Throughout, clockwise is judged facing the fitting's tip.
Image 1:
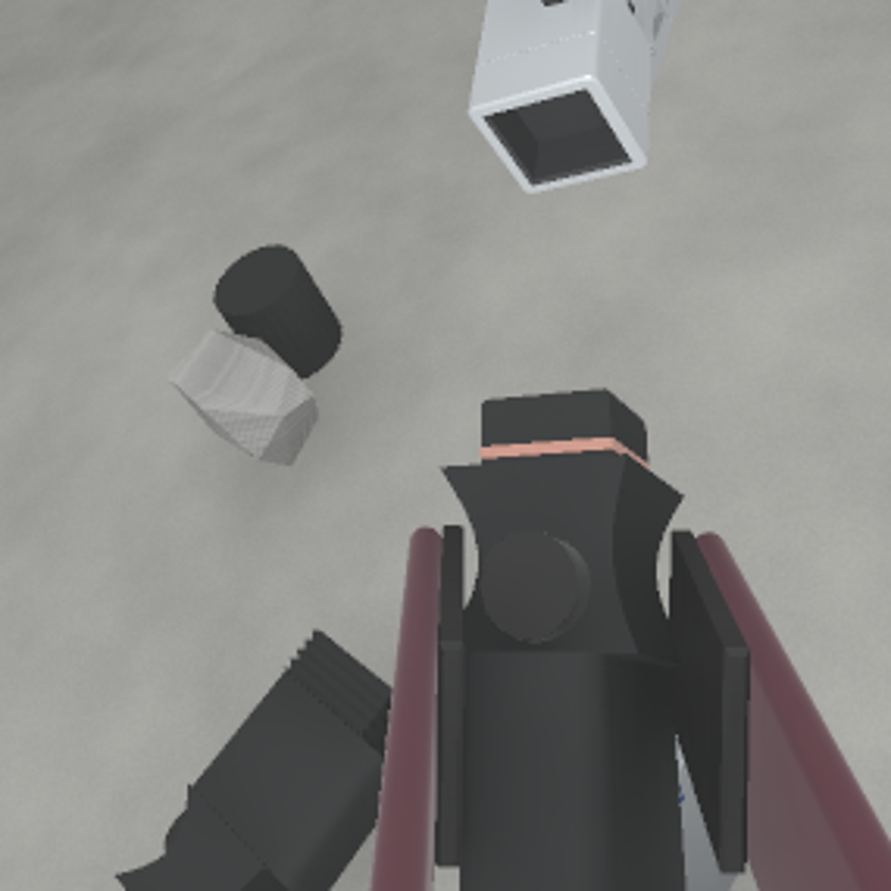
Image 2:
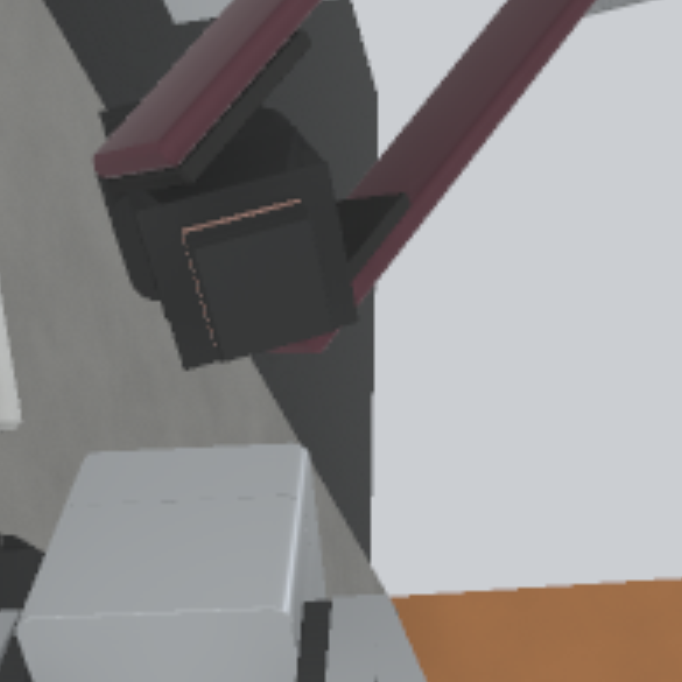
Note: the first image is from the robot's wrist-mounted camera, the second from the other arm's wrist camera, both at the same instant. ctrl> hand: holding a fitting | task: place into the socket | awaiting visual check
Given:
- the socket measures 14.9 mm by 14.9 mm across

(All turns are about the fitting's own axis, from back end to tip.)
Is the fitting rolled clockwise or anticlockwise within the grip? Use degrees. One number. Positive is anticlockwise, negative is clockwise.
-23
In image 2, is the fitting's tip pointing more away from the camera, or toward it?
toward
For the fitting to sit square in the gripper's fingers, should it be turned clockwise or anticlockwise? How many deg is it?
23° anticlockwise
